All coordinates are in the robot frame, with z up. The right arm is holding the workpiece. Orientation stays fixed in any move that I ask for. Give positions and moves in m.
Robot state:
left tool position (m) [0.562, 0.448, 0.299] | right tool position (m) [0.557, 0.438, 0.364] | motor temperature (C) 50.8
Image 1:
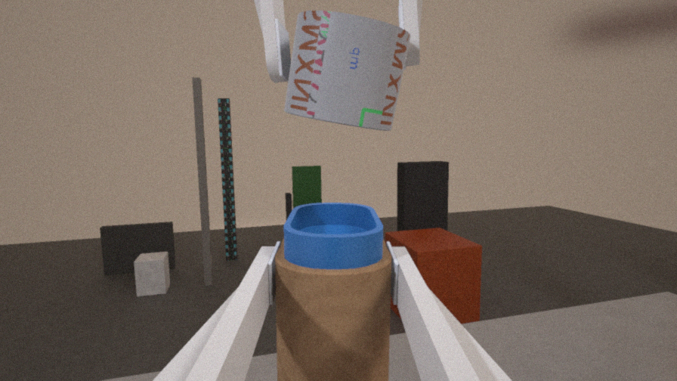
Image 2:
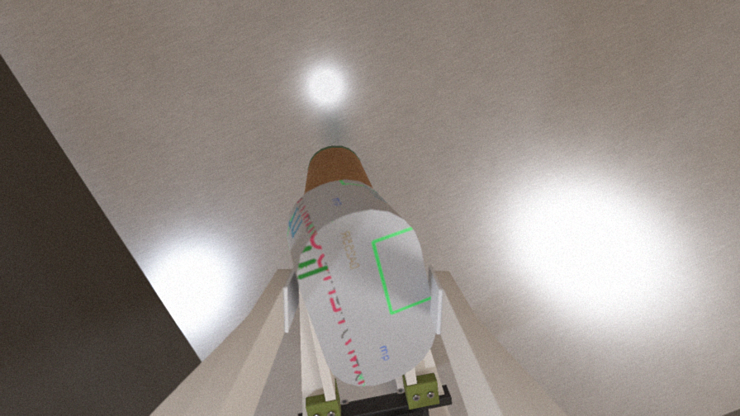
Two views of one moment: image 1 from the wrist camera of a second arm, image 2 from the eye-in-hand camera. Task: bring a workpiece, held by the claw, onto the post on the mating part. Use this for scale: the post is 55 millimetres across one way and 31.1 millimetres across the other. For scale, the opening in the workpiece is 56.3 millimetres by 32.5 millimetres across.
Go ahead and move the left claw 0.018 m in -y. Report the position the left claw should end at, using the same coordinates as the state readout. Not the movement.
[0.562, 0.430, 0.299]
